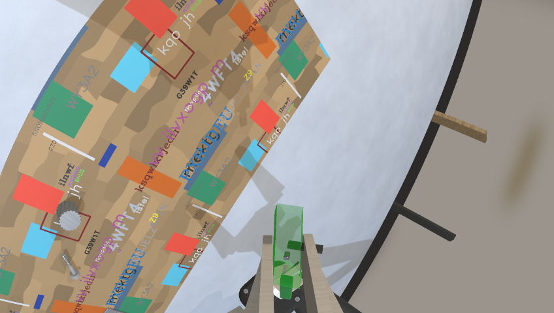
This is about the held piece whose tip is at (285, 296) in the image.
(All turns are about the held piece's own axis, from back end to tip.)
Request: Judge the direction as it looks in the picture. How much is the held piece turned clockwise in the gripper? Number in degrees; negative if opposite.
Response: 14
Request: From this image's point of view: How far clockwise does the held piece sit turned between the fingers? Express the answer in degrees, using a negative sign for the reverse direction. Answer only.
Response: 14
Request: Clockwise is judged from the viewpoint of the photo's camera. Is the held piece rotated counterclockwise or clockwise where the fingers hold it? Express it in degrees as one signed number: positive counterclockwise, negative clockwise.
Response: -14
